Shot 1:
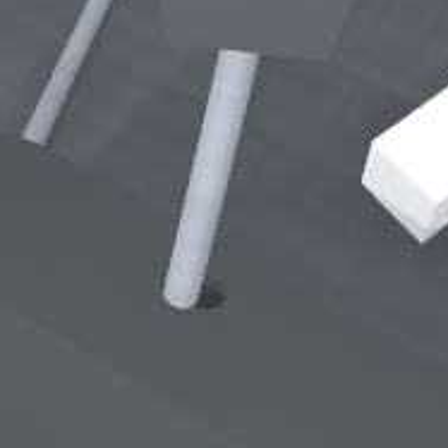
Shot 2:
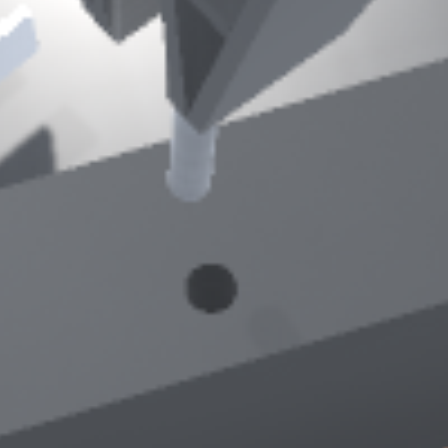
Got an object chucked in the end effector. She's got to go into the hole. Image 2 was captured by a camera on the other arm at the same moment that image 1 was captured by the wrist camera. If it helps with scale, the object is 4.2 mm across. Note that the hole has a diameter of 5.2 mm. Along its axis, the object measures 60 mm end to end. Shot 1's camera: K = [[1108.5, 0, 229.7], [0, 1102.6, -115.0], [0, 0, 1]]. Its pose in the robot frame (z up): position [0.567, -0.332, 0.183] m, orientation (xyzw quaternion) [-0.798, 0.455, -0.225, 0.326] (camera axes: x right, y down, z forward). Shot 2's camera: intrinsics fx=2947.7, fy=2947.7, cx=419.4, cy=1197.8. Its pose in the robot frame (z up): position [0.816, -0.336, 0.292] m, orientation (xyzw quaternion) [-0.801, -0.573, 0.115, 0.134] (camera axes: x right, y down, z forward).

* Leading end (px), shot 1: (181, 294)
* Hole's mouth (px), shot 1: (206, 292)
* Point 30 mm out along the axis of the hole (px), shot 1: (250, 120)
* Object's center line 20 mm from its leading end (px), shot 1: (213, 163)
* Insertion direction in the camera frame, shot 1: [-0.18, 0.85, 0.50]
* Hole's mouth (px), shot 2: (211, 288)
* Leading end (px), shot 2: (189, 180)
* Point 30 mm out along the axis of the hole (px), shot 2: (203, 148)
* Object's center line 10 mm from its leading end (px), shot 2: (193, 141)
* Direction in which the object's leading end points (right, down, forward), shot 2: [-0.11, 0.03, 0.99]
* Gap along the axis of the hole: 7.4 mm
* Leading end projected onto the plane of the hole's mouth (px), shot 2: (191, 214)
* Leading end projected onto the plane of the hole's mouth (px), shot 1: (171, 333)
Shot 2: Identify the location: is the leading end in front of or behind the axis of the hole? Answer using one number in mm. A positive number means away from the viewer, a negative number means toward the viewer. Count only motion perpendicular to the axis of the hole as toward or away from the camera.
7.9
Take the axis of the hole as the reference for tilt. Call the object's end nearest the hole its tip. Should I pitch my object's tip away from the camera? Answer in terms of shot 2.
No.
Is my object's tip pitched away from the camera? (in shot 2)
Yes.
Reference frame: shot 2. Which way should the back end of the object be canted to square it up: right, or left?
It should be canted left.
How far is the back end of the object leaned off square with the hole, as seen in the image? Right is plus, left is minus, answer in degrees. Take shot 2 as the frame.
3°
